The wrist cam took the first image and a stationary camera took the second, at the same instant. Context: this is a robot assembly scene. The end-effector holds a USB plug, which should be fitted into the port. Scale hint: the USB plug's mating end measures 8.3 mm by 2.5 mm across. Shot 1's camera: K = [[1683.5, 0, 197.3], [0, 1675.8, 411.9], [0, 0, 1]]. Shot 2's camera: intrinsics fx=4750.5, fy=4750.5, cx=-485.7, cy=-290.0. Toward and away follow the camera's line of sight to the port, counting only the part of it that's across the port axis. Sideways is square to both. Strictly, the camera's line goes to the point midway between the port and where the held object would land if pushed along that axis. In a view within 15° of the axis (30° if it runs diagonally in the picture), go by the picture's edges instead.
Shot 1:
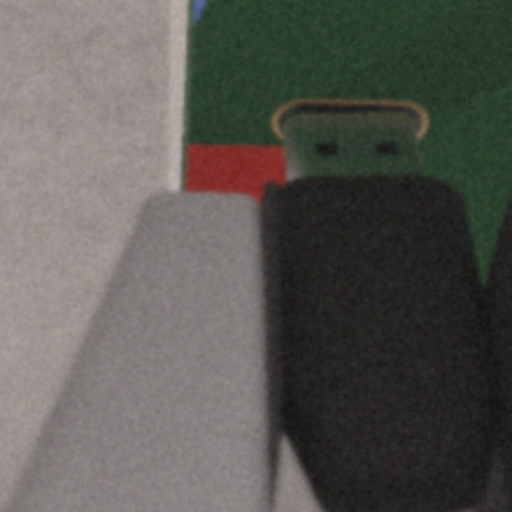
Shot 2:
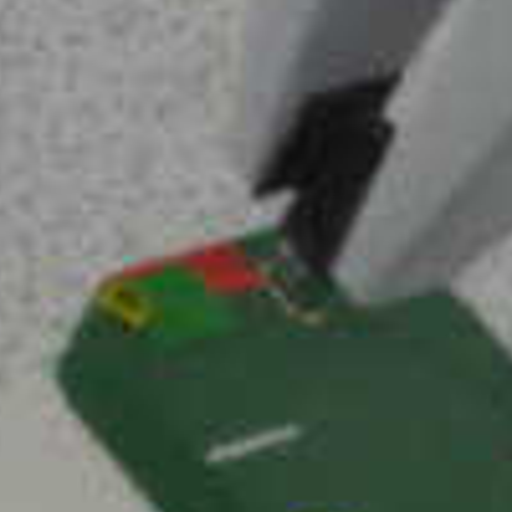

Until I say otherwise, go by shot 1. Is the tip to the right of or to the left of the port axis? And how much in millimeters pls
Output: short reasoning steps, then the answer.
Tip at x=348, y=124, port at x=350, y=122
Gap along the axis ≈ 0.3 mm
Pushed straight in, it lands at x=348, y=121
Its miss has a component of 1.9 px to the left
Scale that way ≈ 16.23 px/mm
Offset = 1.9 / 16.23 = 0.1 mm
So: left, 0.1 mm

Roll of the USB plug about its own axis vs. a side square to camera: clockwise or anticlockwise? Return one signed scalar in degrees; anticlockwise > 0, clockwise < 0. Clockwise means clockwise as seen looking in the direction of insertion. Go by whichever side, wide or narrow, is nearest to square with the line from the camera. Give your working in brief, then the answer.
Across its tip, its midline runs from x=282, y=125 to x=414, y=124
Square to the camera, that would run from x=283, y=135 to x=414, y=114
So it's rolled about 12° clockwise
So: -12

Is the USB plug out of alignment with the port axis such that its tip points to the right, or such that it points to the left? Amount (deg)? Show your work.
Tip at x=348, y=124
20 mm back along its center line: x=385, y=383
If it were straight, that would be at x=370, y=382
The difference has a component of 14.5 px to the right
At about 18.32 px/mm, that's 14.5 / 18.32 = 0.8 mm
Its tail end leans asin(0.8 / 20) = 2° that way, so its tip points to the left
So: left, 2°
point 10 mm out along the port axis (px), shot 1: x=360, y=243
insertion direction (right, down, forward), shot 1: [-0.01, -0.81, 0.59]
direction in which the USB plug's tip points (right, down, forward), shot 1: [-0.05, -0.81, 0.58]
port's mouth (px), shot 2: x=289, y=293
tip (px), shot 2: x=290, y=290
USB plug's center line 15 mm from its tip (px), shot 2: x=344, y=208
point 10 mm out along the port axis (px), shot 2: x=323, y=236
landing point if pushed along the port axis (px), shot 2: x=289, y=292

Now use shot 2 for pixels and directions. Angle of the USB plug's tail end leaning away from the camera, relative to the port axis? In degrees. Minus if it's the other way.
-1

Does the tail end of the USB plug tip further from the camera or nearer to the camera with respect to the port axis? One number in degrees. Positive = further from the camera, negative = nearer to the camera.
-1
